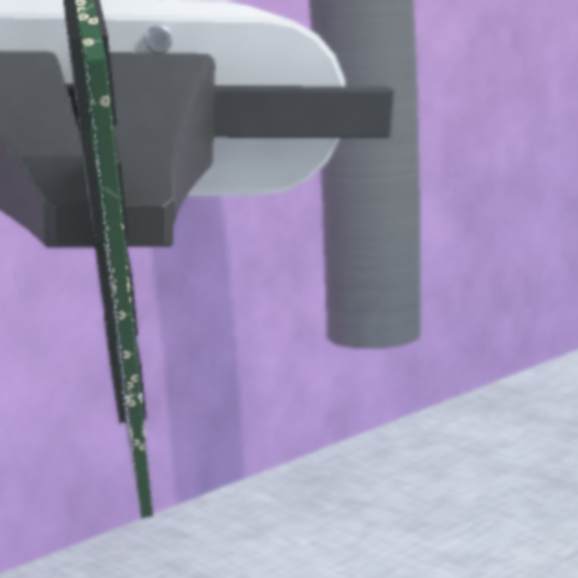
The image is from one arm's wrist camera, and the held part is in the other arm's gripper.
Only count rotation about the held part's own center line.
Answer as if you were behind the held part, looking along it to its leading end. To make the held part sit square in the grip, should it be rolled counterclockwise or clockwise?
Counterclockwise

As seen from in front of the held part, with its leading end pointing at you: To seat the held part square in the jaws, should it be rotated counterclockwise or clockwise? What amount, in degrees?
Clockwise, 7°

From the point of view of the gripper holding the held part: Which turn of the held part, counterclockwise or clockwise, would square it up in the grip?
Counterclockwise

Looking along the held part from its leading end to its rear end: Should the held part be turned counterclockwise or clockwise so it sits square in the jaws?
Clockwise
